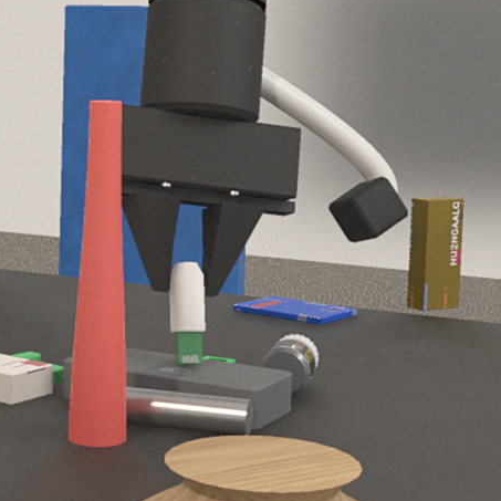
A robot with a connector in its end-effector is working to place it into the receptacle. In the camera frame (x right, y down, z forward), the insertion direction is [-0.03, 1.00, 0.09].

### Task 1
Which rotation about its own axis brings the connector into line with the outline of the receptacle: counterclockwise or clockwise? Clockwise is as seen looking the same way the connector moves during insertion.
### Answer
Clockwise
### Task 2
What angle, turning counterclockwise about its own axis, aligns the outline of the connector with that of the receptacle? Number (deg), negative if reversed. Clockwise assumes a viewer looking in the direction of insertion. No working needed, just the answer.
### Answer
-43
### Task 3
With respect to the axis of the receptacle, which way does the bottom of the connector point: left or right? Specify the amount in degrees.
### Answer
Right, 3°
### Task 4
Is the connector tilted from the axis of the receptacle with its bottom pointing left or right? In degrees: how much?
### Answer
Right, 3°
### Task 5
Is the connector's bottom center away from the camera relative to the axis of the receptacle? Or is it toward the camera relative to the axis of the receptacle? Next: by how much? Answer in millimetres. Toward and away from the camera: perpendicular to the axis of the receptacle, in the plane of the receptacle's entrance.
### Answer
Hard to tell from this view: probably between 0.0 mm and 10.0 mm away. I'd look again from closer, or from another side.
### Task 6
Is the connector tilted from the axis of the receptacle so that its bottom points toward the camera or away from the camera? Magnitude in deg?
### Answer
Toward, 14°
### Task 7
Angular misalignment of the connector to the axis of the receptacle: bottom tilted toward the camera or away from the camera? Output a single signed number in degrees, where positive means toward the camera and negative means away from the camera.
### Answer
14
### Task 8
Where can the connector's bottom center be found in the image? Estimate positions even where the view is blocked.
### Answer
[188, 364]
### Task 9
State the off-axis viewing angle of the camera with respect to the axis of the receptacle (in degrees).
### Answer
77°
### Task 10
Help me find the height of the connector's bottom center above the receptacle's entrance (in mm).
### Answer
1.5 mm
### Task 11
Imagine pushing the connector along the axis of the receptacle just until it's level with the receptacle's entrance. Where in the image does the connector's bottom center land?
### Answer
[188, 367]
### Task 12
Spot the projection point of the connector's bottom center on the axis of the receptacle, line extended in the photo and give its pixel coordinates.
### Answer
[175, 367]
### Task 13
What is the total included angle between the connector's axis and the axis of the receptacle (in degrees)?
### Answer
14°
